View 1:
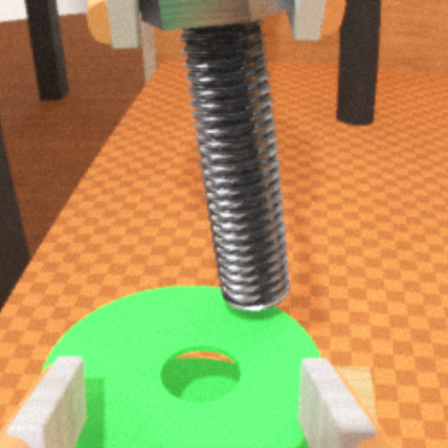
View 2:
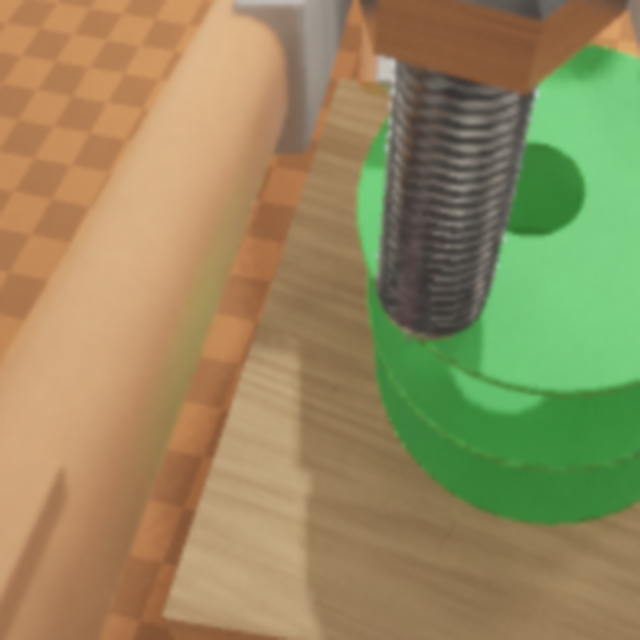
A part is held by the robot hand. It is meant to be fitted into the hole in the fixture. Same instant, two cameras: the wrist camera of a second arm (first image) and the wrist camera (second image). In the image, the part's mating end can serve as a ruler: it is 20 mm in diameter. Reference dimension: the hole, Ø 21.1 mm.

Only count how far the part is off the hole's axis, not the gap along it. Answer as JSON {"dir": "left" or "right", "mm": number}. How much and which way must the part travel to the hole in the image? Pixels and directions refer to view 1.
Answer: {"dir": "left", "mm": 15.3}

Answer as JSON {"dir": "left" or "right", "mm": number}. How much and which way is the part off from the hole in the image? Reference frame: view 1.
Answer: {"dir": "right", "mm": 15.3}

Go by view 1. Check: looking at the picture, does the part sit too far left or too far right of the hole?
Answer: Too far right

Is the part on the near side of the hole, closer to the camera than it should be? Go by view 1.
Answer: No

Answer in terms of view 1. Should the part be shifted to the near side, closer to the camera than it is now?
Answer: Yes

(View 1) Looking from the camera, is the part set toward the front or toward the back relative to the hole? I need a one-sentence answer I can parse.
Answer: It is set toward the back.

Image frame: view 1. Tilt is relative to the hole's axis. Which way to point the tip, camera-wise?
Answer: Away from the camera.

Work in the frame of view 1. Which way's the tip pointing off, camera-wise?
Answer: Toward the camera.

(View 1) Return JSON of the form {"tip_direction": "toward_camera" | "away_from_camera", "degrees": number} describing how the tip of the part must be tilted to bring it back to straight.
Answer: {"tip_direction": "away_from_camera", "degrees": 2}

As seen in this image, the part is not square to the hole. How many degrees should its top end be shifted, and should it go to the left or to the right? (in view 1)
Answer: 6 degrees, to the right

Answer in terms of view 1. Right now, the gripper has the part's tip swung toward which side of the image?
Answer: Right

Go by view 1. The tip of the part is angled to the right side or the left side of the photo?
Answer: It is angled to the right side.
